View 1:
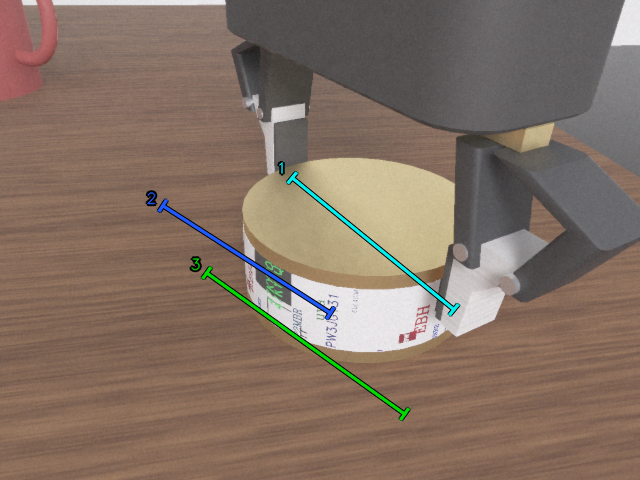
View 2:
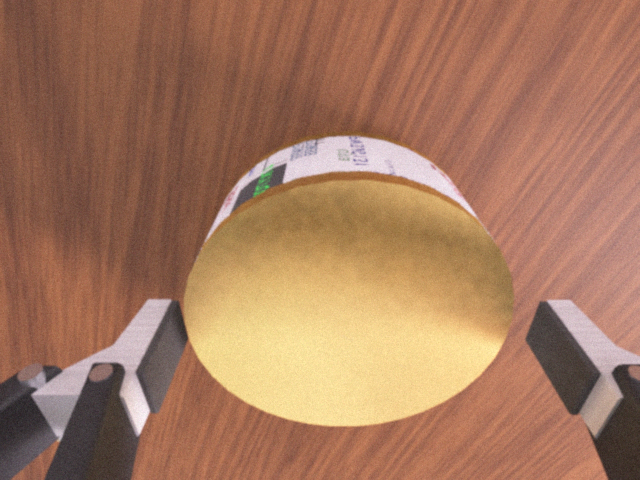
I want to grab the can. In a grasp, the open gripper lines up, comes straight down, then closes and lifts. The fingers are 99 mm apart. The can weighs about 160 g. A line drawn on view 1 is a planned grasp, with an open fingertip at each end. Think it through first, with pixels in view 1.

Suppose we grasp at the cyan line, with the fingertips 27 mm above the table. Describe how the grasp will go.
Open fingertips: (292, 177) and (453, 309)
Way in: clear.
The fingers overlap it by 8 mm from their tips.
Width at the pads: 84 mm
Once gripped, the pads press on it head-on.
Weight: about 160 g
Center of mass: (358, 246), 4 mm horizontally from the middle of where it's gripped
The pads can hold that.
Answer: It's held firmly, and lifts cleanly.
